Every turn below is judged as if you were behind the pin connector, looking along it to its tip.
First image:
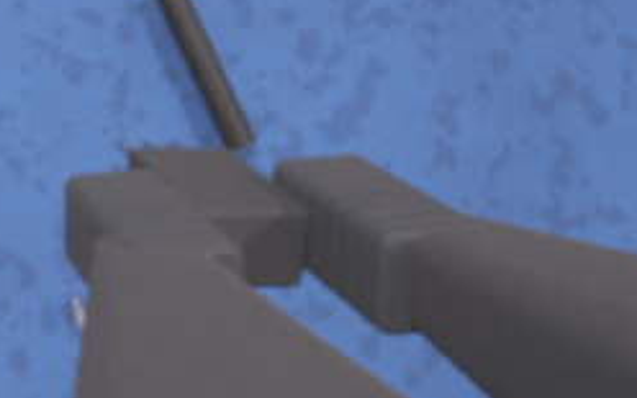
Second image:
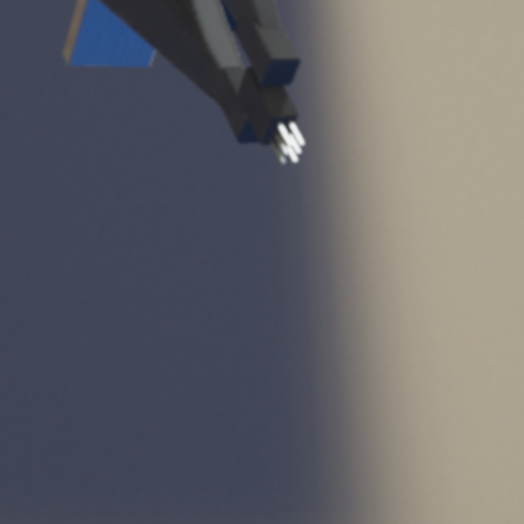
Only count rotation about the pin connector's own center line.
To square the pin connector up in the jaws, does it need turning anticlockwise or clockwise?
Anticlockwise
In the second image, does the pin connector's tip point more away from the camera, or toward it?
Toward
